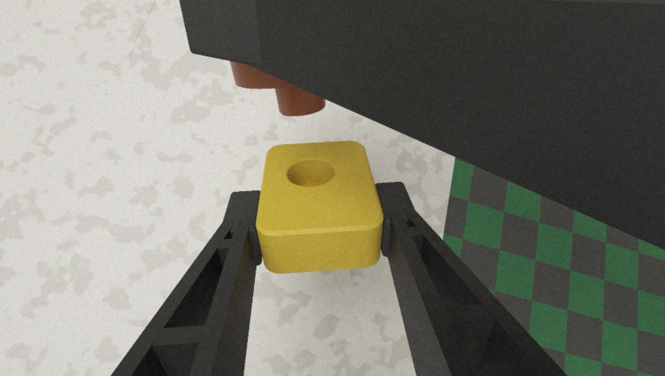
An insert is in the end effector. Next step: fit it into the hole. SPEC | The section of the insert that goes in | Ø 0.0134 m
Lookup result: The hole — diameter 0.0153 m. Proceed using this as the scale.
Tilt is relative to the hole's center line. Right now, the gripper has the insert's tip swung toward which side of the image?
Right
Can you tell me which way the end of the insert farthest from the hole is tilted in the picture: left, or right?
Left
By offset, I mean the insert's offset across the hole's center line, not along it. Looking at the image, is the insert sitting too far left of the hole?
Yes
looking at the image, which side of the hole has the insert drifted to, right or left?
left
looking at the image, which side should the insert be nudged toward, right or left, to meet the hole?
right
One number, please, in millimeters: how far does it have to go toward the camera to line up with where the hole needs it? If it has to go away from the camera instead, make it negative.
+1.4 mm
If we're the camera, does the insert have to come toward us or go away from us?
toward us
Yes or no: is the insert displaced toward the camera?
No
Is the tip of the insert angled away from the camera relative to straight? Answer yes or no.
no
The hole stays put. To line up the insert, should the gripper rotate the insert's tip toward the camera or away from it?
Rotate the tip 9° away from the camera.
